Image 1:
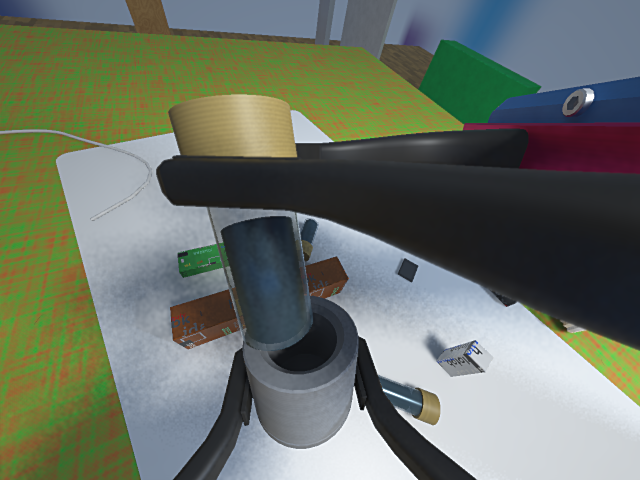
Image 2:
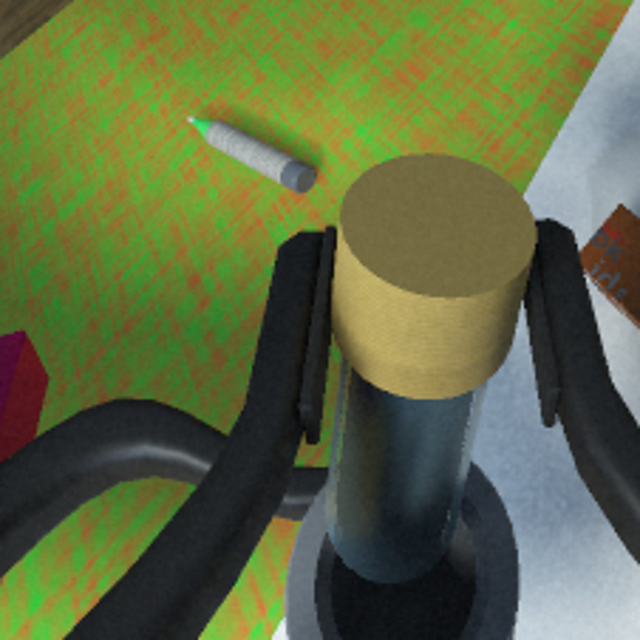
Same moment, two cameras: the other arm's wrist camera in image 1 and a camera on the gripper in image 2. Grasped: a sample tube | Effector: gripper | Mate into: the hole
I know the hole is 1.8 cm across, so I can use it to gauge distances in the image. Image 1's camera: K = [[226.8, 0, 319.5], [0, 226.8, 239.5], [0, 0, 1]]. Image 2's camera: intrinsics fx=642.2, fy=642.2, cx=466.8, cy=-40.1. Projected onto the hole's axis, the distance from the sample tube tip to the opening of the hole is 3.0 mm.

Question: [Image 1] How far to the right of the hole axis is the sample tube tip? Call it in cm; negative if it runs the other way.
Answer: -0.53
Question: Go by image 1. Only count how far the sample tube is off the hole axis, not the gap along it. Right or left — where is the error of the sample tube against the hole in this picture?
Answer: Left
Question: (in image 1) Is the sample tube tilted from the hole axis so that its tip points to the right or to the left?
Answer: Right
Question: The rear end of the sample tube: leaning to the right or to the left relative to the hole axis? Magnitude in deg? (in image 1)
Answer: Left, 5°
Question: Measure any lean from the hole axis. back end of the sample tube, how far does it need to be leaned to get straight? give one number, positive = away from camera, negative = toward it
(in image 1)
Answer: -10°
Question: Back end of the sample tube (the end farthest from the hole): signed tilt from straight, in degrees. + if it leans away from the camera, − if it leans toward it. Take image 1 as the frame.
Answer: 10°
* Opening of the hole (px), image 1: (301, 332)
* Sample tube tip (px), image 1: (279, 326)
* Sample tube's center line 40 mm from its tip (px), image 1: (241, 150)
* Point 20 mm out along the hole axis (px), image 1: (298, 266)
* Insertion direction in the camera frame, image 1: [0.00, 0.89, 0.46]
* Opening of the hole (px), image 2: (403, 567)
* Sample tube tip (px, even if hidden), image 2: (391, 505)
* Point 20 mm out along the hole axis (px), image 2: (397, 487)
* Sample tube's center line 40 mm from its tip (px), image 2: (431, 262)
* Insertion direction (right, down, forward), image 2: [-0.01, 0.88, 0.48]
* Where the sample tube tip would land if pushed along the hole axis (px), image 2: (392, 516)
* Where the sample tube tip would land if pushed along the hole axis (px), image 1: (280, 335)
